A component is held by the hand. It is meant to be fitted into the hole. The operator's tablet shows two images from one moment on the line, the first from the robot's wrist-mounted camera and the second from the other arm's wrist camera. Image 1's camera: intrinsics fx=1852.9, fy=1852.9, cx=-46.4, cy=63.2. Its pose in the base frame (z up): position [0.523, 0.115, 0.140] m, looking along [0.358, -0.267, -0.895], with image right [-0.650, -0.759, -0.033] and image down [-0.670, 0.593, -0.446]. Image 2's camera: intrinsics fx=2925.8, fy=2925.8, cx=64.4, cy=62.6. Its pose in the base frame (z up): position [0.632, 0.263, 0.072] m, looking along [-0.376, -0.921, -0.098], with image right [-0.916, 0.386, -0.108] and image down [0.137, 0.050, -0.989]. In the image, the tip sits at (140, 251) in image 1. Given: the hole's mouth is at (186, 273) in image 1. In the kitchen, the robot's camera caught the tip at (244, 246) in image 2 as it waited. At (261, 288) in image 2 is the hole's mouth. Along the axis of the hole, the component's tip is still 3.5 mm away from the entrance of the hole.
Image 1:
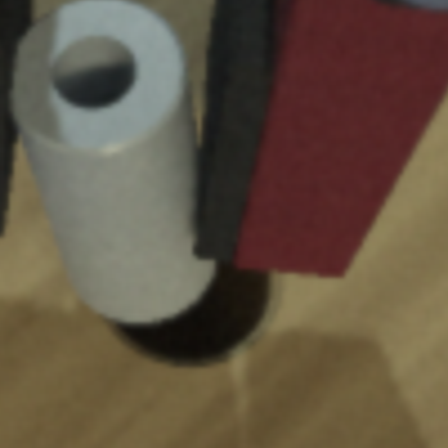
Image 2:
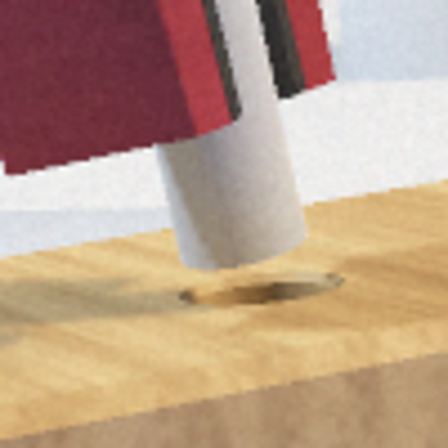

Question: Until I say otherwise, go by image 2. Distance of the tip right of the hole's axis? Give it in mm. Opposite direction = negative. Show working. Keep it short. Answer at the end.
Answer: Tip at (244, 246), hole at (261, 288)
Gap along the axis ≈ 3.5 mm
Pushed straight in, it lands at (249, 296)
Its miss has a component of 12.6 px left
Scale that way ≈ 14.59 px/mm
Offset = 12.6 / 14.59 = 0.9 mm
Answer: -0.9

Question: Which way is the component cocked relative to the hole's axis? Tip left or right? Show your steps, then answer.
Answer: Tip at (244, 246)
10 mm back along its center line: (212, 107)
If it were straight, that would be at (229, 101)
The difference has a component of 17.5 px left
At about 14.83 px/mm, that's 17.5 / 14.83 = 1.2 mm
Its rear end leans asin(1.2 / 10) = 7° that way, so its tip points right
Answer: Right

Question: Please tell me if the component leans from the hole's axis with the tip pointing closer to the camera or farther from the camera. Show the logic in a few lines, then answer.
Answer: If it were straight, the component would be seen about 80° from end-on
It's seen about 73° from end-on
Its rear end leans 80 - 73 = 7° closer to the camera, so its tip points farther from the camera
Answer: Farther

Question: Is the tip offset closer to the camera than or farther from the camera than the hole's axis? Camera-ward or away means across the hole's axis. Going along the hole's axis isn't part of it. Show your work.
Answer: Image 2: tip at (244, 246), hole at (261, 288)
Image 1: tip at (140, 251), hole at (186, 273)
Let g be the gap along the axis, d the offset away from image 2's camera, and s the offset to the right in image 2
s ≈ -0.9 mm
In image 2 it looks 3.0 mm out along the axis: 0.98 g + 0.18 d = 3.0
In image 1 it looks -2.8 mm across the axis (right is positive): 0.86 d + 0.5 s = -2.8
Solving: g = 3.6 mm, d = -2.7 mm
Answer: Closer
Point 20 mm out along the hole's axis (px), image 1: (217, 134)
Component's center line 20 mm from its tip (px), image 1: (95, 77)
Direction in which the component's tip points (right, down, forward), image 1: [0.19, 0.51, 0.84]
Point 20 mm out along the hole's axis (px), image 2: (231, 1)
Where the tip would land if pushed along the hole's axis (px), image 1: (136, 272)
